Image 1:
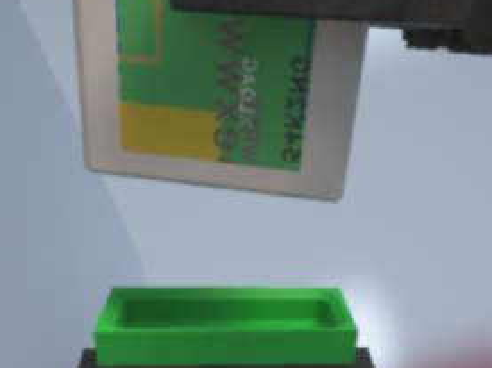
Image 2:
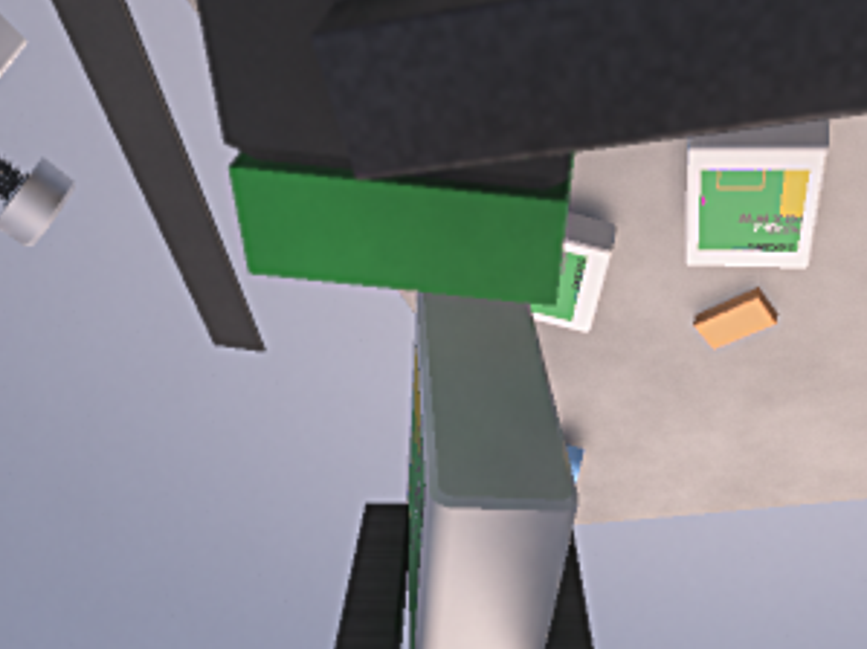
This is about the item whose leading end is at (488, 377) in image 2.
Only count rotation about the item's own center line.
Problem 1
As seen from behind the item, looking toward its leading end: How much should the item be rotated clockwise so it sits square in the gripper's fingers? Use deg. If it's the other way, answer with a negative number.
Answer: -4.9

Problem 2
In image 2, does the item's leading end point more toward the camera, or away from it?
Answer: Toward

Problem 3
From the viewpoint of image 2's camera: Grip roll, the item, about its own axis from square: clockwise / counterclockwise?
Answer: Counterclockwise
